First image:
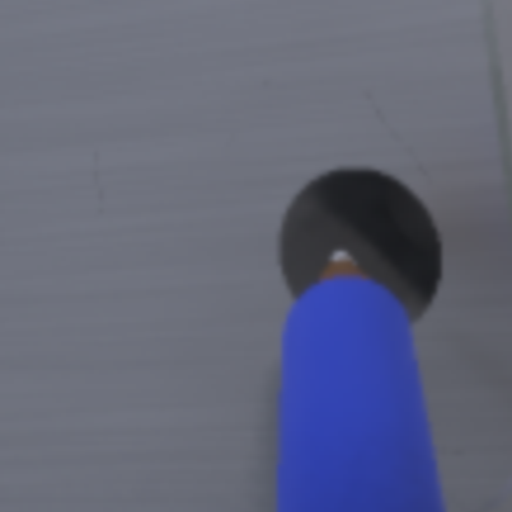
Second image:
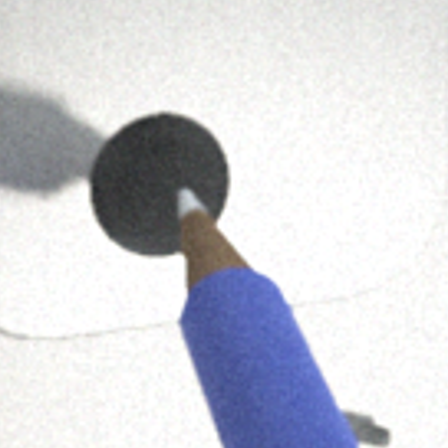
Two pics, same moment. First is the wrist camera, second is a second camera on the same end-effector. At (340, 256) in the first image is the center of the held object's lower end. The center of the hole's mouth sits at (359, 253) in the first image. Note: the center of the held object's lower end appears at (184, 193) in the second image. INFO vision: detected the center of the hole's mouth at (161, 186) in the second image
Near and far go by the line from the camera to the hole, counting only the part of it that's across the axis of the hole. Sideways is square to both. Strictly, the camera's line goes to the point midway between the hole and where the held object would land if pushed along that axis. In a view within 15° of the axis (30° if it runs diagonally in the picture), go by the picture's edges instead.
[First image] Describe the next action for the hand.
Tilt the held object's rear end 19.7 degrees left and 4.2 degrees up in the image, pivoting on its leading end. Then push it straight in.
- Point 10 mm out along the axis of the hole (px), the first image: (314, 286)
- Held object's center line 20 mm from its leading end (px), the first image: (348, 360)
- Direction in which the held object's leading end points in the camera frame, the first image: [0.00, -0.06, 1.00]
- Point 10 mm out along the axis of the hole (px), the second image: (201, 210)
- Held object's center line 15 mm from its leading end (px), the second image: (226, 299)
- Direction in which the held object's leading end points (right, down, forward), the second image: [-0.38, -0.52, 0.76]
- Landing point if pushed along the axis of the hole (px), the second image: (169, 185)
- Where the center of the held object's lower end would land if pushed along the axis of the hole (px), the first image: (357, 244)
